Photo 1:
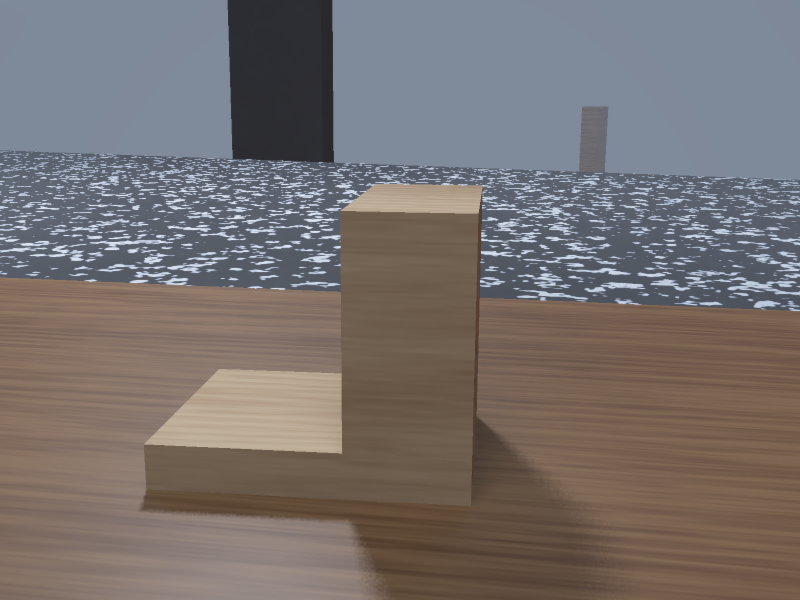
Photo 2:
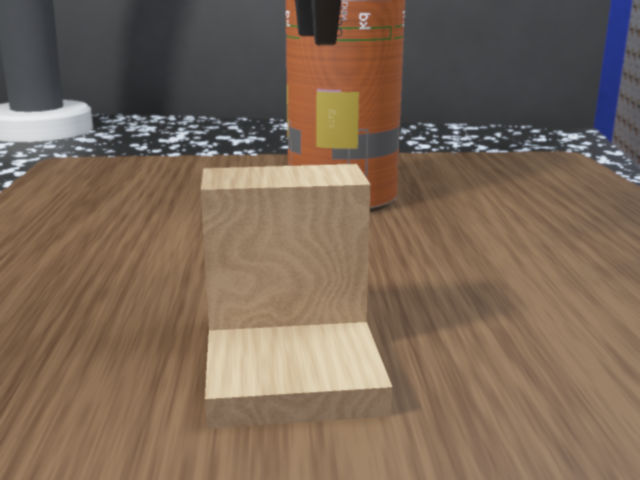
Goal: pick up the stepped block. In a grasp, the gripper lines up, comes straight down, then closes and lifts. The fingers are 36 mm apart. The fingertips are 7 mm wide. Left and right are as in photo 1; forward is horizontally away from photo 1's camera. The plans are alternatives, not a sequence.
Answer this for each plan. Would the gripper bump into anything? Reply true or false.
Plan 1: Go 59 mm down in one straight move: true
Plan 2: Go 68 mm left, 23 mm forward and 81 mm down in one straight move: true
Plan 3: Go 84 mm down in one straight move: true
